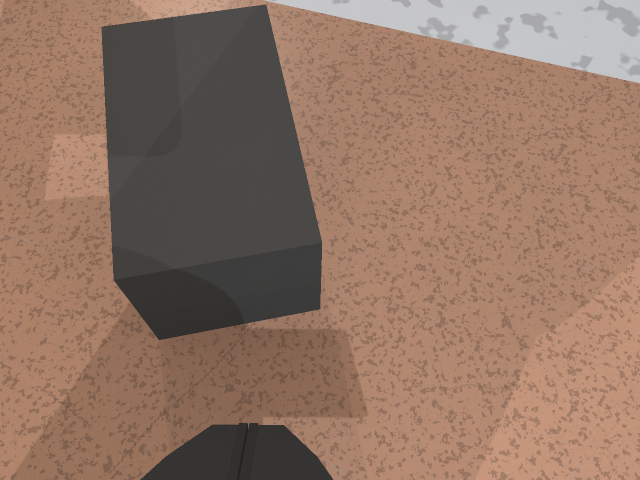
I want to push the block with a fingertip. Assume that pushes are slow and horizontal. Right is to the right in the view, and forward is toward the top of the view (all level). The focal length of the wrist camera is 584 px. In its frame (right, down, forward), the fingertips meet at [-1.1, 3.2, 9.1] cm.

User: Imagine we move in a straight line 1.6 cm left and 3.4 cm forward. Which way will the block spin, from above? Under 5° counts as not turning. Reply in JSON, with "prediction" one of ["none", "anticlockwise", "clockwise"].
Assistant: {"prediction": "clockwise"}
